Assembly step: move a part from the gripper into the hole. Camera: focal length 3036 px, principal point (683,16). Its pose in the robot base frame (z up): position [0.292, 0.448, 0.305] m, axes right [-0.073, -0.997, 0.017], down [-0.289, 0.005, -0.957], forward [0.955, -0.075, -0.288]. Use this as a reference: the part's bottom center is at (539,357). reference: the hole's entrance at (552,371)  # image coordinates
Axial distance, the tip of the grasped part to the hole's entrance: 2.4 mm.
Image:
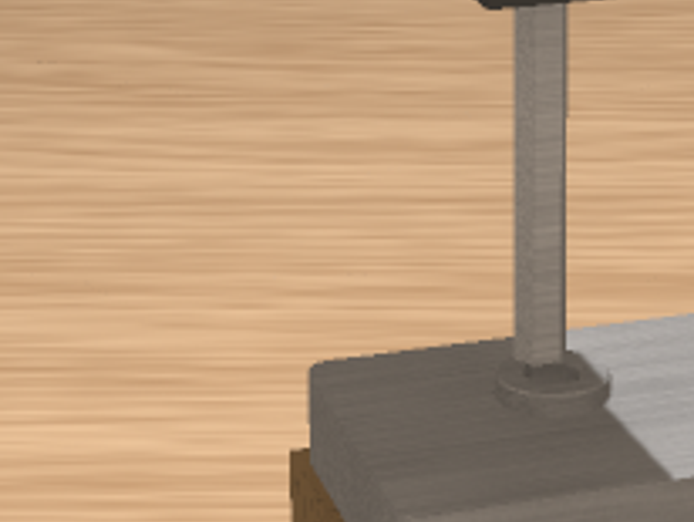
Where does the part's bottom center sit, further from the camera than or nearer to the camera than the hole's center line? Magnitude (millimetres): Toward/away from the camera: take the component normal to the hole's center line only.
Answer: nearer, 1.0 mm
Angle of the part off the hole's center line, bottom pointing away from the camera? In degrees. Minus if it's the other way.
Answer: 0
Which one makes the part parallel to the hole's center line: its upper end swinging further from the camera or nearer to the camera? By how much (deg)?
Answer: 0°
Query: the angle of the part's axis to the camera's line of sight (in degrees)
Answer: 67°
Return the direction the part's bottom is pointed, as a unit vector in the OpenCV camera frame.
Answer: [-0.02, 0.96, 0.29]
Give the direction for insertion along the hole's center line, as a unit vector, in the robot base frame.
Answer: [0.00, 0.00, -1.00]
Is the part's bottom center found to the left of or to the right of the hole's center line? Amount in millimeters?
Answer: left, 1.8 mm
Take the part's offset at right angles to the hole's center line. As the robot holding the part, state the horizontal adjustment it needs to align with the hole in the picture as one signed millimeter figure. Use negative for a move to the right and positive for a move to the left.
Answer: -1.8 mm
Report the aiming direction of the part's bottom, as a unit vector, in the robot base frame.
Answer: [0.00, 0.00, -1.00]
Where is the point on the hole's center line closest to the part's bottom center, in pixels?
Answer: (552,354)
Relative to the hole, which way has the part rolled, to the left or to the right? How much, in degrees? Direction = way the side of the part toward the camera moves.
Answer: Unclear from this view: somewhere between 12° left and 17° right. I'd look again from closer, or from another side.
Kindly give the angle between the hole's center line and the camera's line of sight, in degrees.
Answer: 67°
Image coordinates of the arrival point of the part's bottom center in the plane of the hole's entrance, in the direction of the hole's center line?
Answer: (539,374)
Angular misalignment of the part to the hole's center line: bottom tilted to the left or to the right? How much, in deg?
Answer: 0°
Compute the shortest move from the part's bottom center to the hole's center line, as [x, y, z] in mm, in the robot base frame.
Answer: [0.9, -1.8, 0.0]
